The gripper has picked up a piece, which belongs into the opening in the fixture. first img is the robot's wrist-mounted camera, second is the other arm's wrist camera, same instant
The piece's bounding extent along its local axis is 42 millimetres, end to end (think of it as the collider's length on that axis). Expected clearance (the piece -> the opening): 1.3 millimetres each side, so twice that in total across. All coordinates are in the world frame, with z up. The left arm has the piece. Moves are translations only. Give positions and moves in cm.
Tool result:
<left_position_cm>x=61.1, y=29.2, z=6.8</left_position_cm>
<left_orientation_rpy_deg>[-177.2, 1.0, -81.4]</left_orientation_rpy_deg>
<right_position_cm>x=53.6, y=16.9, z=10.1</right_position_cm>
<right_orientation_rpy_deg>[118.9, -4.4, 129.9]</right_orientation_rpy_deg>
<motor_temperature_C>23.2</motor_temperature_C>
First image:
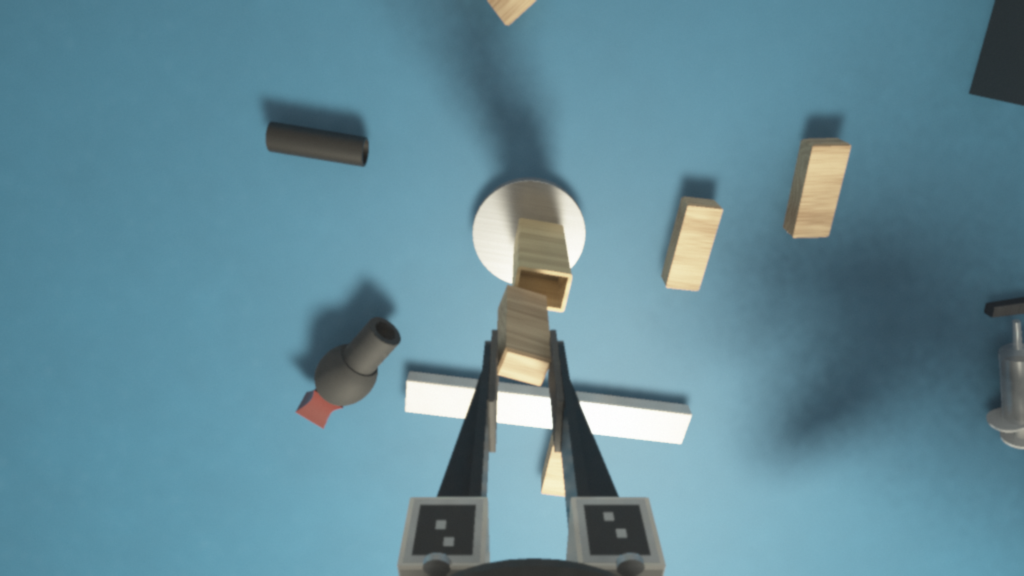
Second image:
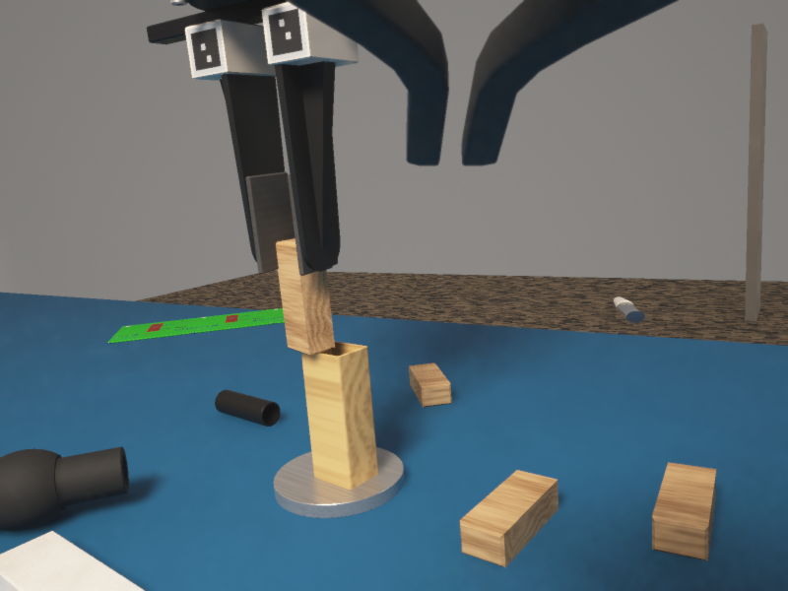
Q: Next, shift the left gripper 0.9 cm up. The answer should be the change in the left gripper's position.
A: x=0.0, y=0.0, z=0.9

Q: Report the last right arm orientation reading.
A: [118.9, -4.4, 129.9]
